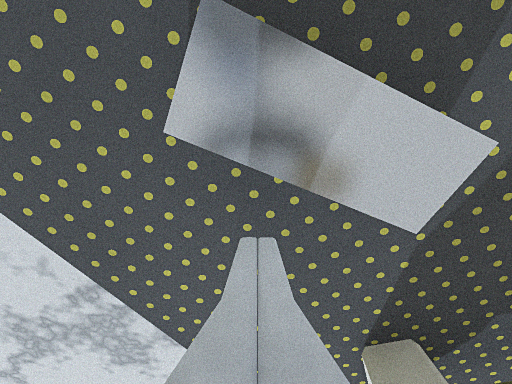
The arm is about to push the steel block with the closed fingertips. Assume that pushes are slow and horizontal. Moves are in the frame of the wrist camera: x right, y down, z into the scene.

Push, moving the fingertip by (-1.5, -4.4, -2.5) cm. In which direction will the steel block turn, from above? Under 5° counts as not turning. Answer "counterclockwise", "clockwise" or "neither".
clockwise

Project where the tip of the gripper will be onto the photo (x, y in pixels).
(204, 97)

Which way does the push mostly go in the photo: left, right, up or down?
up

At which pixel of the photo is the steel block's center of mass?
(322, 124)

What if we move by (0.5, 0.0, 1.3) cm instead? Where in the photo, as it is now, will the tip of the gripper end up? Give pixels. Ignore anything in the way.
(270, 237)

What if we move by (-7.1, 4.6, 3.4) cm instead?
(108, 327)

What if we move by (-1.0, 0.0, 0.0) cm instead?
(229, 242)

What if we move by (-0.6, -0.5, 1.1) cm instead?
(242, 225)
